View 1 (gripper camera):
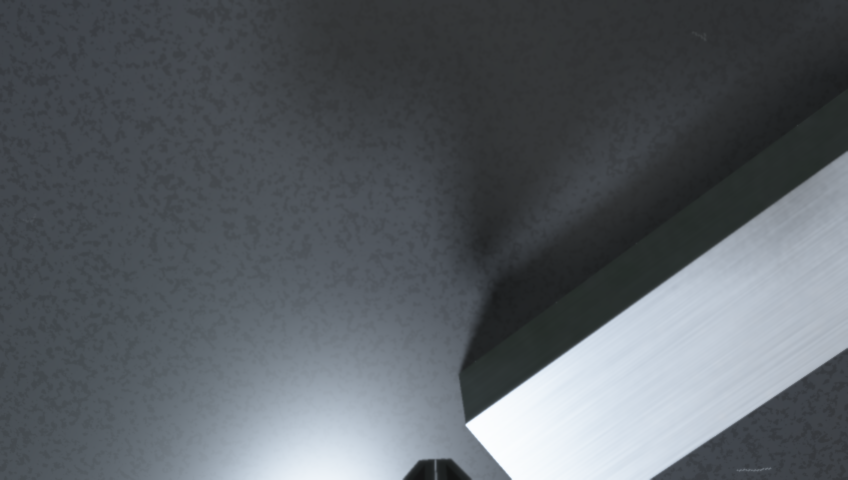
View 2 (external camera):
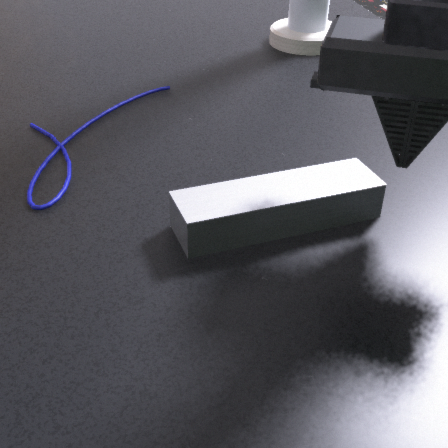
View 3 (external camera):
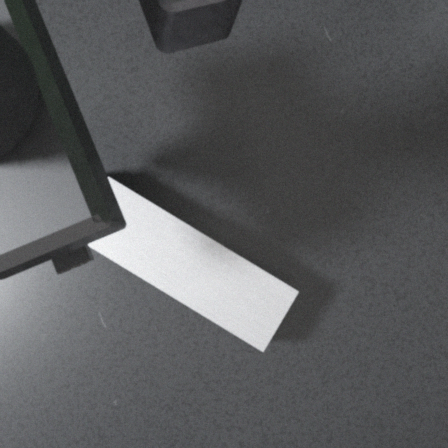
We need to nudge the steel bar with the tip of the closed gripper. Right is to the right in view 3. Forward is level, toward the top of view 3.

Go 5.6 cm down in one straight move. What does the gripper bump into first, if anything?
The steel bar
